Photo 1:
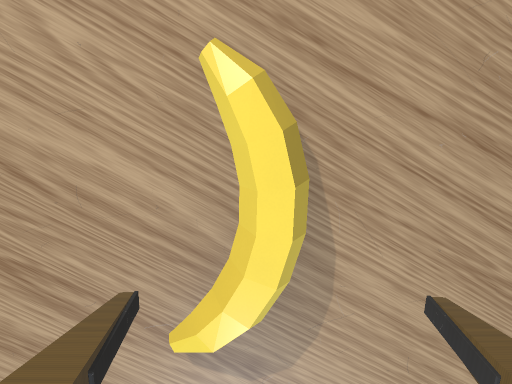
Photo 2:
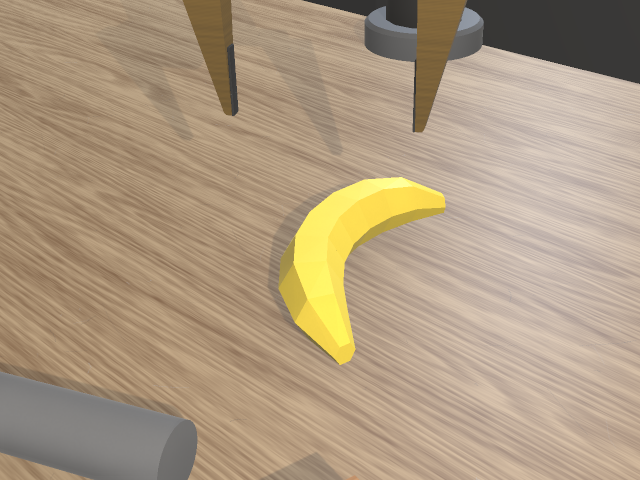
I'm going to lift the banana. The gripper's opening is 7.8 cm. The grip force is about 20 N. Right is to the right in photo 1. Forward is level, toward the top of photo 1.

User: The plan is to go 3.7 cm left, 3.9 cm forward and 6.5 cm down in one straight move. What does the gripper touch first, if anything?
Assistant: The banana
